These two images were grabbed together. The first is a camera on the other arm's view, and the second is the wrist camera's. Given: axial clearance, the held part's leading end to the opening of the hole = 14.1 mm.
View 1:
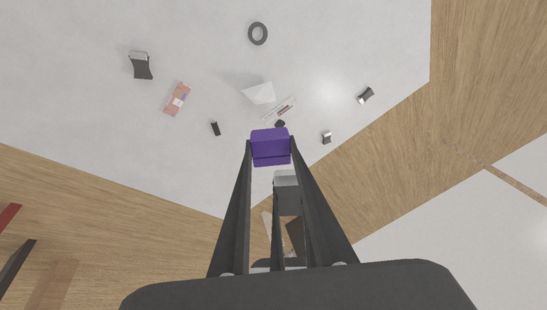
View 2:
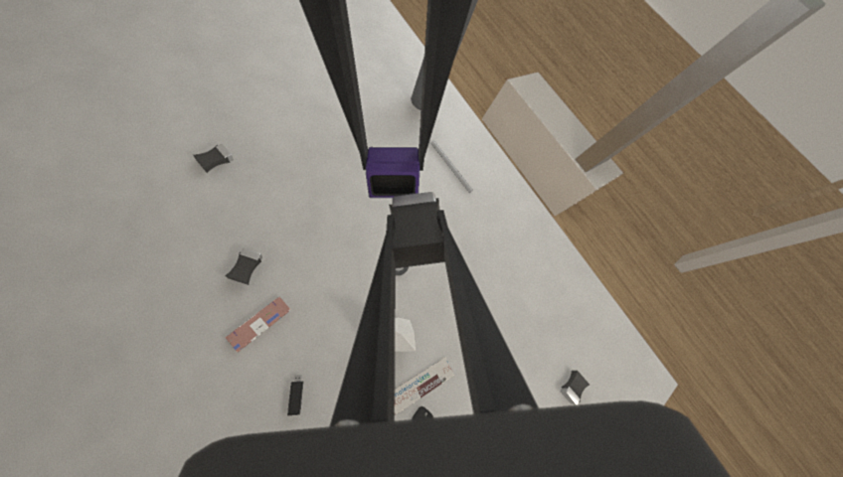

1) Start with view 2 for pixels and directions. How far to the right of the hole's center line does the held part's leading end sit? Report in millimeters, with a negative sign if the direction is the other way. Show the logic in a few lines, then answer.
Leading end at [414, 204], hole at [393, 186]
Gap along the axis ≈ 14.1 mm
Pushed straight in, it lands at [413, 185]
Its miss has a component of 20.5 px to the right
Scale that way ≈ 1.76 px/mm
Offset = 20.5 / 1.76 = 11.6 mm
Answer: 11.6

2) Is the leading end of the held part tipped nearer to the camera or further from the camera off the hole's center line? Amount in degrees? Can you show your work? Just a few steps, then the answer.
Leading end at [414, 204]
30 mm back along its center line: [418, 240]
If it were straight, that would be at [416, 249]
The difference has a component of 7.9 px nearer to the camera
At about 1.23 px/mm, that's 7.9 / 1.23 = 6.4 mm
Its back end leans asin(6.4 / 30) = 12° that way, so its leading end points further from the camera
Answer: further, 12 degrees

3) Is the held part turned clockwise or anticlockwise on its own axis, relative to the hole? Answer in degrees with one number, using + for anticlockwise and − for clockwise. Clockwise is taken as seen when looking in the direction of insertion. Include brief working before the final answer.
Across its leading end, its midline runs from [394, 206] to [434, 201]
Matched to the hole, that would run from [394, 204] to [434, 203]
So it's rolled about 8° anticlockwise
Answer: 8

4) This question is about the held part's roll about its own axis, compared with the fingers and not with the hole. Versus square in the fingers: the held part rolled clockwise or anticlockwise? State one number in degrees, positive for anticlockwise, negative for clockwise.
3

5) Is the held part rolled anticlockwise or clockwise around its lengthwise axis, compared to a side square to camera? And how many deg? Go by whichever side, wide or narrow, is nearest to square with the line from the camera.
anticlockwise, 2 degrees
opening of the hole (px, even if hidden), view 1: [271, 159]
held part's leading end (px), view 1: [286, 172]
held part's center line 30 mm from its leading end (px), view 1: [290, 202]
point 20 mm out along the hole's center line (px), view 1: [273, 178]
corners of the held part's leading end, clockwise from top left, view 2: [392, 196], [433, 191], [435, 211], [396, 216]
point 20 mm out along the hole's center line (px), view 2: [392, 212]
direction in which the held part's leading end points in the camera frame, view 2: [-0.07, -0.65, 0.76]
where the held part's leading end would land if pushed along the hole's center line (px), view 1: [286, 158]

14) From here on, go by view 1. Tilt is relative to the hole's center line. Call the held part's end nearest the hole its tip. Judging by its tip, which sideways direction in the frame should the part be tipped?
Right

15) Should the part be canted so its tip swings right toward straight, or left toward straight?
Right
